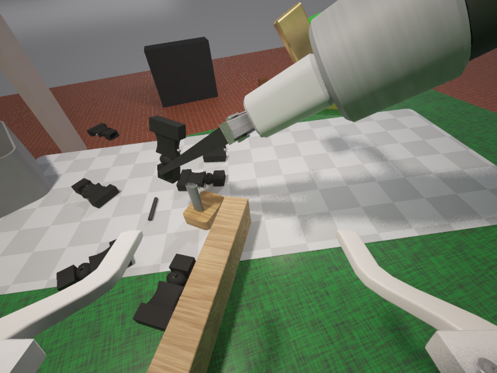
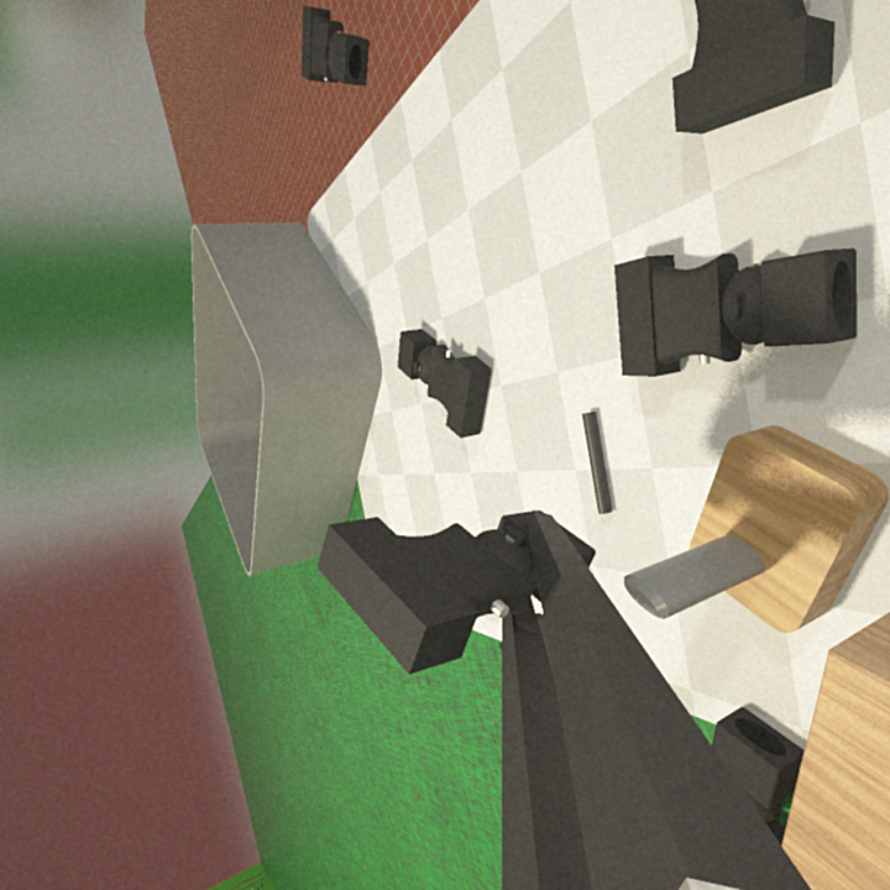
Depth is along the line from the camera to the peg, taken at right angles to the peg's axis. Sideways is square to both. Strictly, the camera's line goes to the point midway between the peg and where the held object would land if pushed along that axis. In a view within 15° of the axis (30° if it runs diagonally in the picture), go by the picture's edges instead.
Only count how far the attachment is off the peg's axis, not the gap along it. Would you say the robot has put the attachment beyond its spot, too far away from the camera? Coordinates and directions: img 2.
Yes

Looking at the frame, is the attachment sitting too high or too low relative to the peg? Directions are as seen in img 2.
Too high

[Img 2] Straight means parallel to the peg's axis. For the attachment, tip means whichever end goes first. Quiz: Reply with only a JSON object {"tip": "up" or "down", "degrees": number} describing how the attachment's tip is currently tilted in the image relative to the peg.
{"tip": "down", "degrees": 3}

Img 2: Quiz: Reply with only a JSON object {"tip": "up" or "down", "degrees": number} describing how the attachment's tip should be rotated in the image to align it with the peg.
{"tip": "up", "degrees": 3}

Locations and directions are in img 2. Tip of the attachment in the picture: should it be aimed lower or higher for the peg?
higher

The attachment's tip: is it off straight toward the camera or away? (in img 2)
Away, by 17°.

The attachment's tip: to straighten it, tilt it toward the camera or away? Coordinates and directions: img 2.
Toward, by 17°.

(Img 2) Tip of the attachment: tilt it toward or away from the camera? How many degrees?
Toward, 17°
